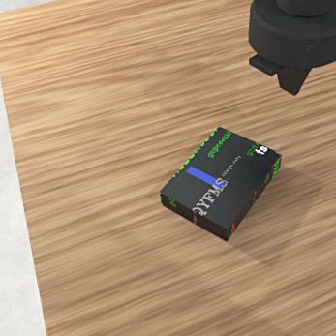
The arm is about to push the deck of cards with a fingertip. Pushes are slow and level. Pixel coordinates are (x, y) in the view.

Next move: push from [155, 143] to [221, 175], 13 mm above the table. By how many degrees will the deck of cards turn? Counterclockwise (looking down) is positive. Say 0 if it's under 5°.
0
